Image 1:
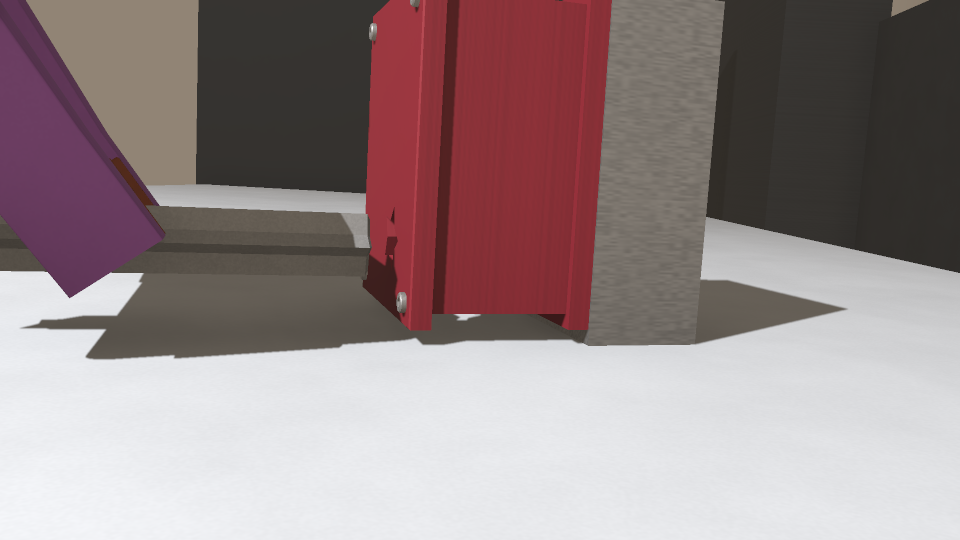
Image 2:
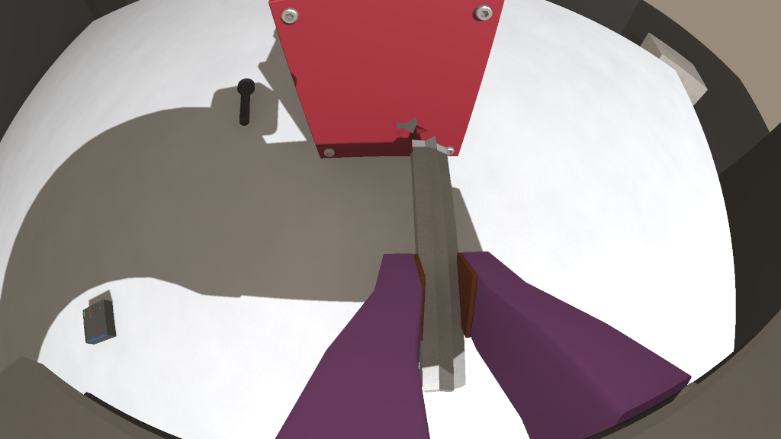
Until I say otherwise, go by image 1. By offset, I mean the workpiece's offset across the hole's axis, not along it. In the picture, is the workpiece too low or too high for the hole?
It's too low in the picture.
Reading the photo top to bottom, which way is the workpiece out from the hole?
Toward the bottom
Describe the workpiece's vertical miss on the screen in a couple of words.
Too far down
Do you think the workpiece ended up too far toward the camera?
Yes
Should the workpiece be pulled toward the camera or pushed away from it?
pushed
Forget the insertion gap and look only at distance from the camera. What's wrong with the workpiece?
Too close to the camera.
